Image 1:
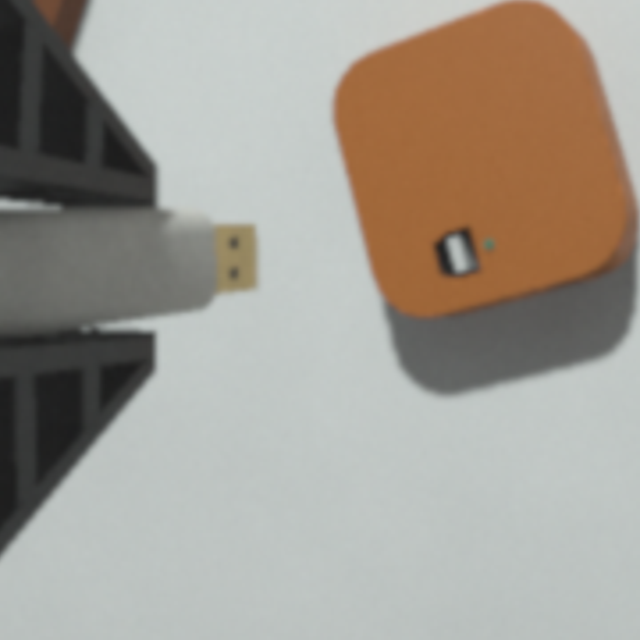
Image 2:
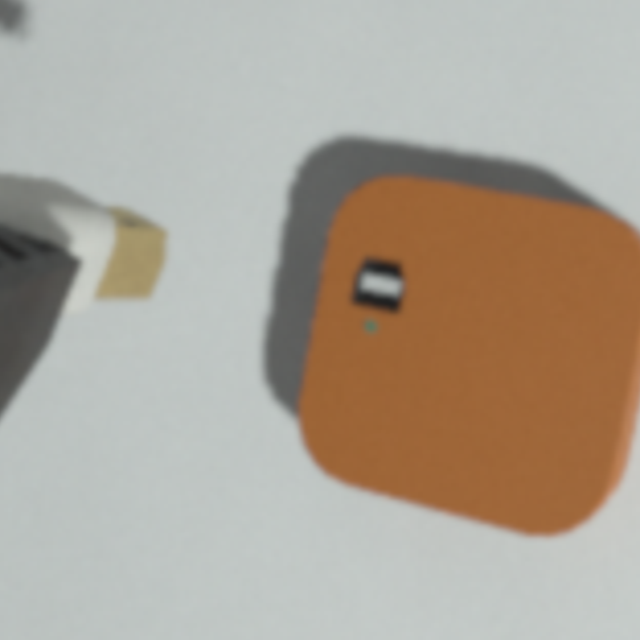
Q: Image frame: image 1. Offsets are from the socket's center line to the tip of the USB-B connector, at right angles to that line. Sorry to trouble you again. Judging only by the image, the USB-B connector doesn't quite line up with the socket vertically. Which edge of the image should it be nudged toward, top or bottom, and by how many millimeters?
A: Top, 1.4 mm
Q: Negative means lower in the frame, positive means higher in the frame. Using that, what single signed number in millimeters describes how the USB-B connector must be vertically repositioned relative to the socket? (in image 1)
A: +1.4 mm
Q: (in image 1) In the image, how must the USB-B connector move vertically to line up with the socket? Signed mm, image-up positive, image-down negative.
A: +1.4 mm
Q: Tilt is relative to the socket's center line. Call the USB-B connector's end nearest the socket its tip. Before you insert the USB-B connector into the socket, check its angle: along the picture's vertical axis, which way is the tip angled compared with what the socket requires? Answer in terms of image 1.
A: Up
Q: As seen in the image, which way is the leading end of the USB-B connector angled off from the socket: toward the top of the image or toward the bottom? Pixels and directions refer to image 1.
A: top
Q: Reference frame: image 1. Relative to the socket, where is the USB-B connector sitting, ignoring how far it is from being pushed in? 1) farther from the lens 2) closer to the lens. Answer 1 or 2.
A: 1
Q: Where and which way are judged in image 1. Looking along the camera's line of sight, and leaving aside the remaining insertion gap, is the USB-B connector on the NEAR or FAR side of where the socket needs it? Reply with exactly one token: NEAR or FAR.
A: FAR
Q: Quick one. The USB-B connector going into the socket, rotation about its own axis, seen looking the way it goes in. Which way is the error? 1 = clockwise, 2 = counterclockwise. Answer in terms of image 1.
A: 1
